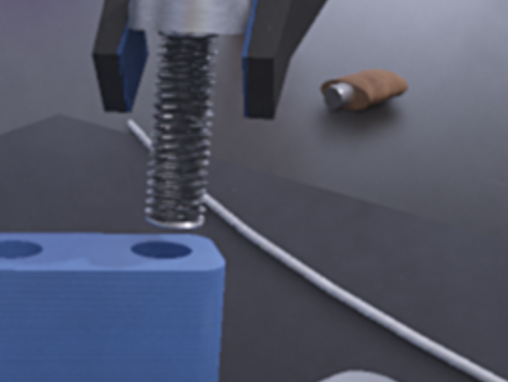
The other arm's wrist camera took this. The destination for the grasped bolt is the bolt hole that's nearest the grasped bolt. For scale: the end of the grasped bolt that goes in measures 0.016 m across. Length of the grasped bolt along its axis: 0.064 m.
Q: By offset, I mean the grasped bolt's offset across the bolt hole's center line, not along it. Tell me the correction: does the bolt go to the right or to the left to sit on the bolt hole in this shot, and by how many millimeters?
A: To the left, 3.1 millimeters
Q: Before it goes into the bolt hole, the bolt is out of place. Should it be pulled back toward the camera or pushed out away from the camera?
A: Pushed out
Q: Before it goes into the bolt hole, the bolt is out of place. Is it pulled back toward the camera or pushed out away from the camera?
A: Pulled back
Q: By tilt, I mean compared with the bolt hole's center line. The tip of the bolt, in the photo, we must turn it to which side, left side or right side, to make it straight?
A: right
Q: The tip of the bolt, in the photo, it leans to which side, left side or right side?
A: left
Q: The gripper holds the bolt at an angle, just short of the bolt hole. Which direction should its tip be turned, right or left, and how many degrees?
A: Right, 2 degrees
